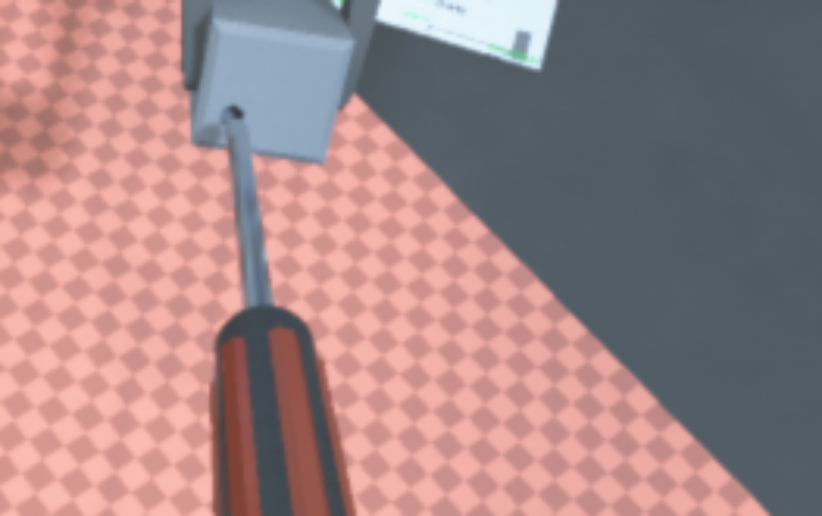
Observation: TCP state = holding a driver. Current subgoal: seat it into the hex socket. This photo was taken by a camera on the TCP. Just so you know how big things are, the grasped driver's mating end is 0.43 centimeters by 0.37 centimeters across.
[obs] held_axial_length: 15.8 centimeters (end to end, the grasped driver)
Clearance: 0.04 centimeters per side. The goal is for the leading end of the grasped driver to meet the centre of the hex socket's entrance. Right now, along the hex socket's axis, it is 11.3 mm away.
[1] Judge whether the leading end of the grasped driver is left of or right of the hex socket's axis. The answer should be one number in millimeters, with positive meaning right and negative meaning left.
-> 0.6
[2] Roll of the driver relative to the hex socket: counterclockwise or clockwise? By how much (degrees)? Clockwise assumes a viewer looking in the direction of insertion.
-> Can't tell exactly from this view: probably between 27° clockwise and 7° counterclockwise. A closer look or another angle would help.
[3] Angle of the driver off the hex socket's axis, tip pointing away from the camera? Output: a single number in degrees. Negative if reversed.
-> 0
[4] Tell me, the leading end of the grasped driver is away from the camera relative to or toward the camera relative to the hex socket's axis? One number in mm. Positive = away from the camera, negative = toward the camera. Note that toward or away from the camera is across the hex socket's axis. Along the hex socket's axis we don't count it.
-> -1.2
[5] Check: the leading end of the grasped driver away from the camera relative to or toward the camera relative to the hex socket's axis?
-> toward
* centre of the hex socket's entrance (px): [232, 117]
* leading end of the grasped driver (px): [236, 128]
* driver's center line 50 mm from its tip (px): [249, 231]
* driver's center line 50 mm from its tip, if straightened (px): [249, 231]
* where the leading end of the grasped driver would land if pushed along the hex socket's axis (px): [234, 110]
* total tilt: 0°
